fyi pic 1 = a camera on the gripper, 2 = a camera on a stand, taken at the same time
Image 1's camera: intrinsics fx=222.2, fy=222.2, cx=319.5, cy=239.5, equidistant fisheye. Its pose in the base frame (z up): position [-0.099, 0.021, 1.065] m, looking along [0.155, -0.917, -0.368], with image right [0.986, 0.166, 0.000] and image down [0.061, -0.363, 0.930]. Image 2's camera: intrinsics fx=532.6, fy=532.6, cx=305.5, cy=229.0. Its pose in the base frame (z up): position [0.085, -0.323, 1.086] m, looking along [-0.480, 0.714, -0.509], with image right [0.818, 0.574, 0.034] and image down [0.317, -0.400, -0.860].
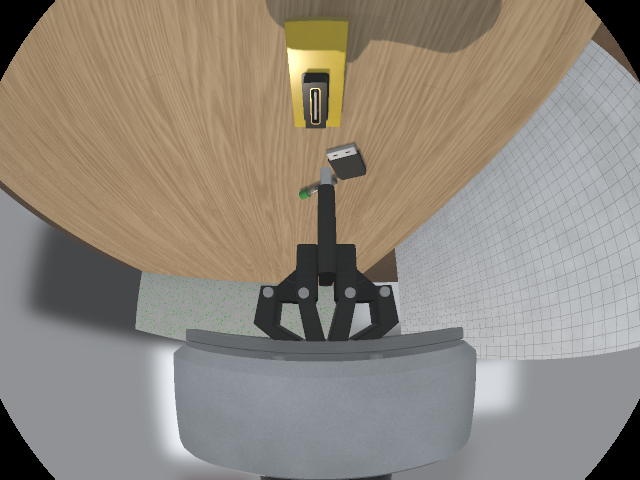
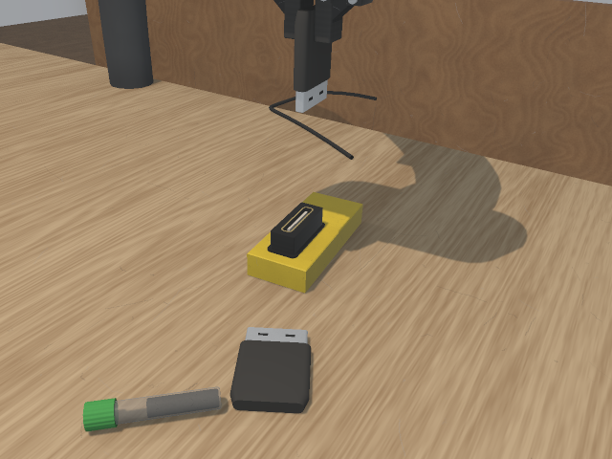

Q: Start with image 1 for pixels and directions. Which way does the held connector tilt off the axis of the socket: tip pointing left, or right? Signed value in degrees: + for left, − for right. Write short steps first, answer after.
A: Tip at (325, 186)
50 mm back along its center line: (326, 277)
If it were straight, that would be at (326, 277)
The difference has a component of 0.0 px left
At about 2.19 px/mm, that's 0.0 / 2.19 = 0.0 mm
Its back end leans asin(0.0 / 50) = 0° that way
=> 0
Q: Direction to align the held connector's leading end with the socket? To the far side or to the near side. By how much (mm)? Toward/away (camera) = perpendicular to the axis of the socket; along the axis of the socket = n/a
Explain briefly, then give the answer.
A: Image 1: tip at (325, 186), socket at (315, 107)
Image 2: tip at (311, 104), socket at (297, 219)
Let g be the gap along the axis, d the offset away from image 1's camera, and s the offset to the right in image 1
s ≈ 6.3 mm
In image 1 it looks 42.4 mm out along the axis: 0.56 g + 0.83 d - 0.03 s = 42.4
In image 2 it looks 65.2 mm out along the axis: 0.87 g - 0.44 d - 0.21 s = 65.2
Solving: g = 76.4 mm, d = -0.2 mm
=> 0.2 mm to the far side
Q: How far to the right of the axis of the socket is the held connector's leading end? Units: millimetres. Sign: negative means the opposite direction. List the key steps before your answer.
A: Tip at (325, 186), socket at (315, 107)
Gap along the axis ≈ 76.3 mm
Pushed straight in, it lands at (323, 106)
Its miss has a component of 8.4 px right
Scale that way ≈ 1.32 px/mm
Offset = 8.4 / 1.32 = 6.4 mm
=> 6.4
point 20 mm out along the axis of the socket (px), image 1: (315, 122)
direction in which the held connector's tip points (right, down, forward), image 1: [0.00, -0.93, 0.37]
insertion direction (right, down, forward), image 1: [0.00, -0.93, 0.37]
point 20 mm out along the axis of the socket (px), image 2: (298, 191)
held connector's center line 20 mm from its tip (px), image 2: (313, 68)
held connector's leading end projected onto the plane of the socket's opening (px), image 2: (306, 221)
